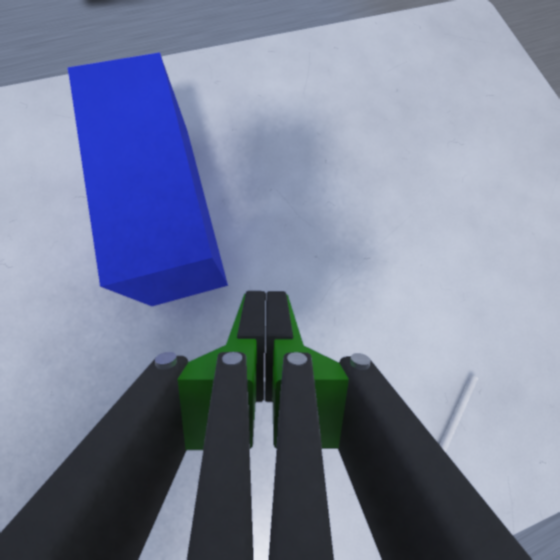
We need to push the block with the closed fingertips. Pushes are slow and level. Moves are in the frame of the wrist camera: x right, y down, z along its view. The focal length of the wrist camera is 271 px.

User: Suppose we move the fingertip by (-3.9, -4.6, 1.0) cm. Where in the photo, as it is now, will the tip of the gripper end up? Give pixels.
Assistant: (178, 212)

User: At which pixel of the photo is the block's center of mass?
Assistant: (155, 187)

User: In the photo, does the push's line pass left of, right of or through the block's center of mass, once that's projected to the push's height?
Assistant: Through it

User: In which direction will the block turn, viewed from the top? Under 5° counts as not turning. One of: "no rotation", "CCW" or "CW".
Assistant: no rotation

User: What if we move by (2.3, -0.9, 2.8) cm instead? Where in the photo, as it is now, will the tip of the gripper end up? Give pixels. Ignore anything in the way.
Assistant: (312, 293)

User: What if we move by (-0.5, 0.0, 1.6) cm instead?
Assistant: (257, 313)
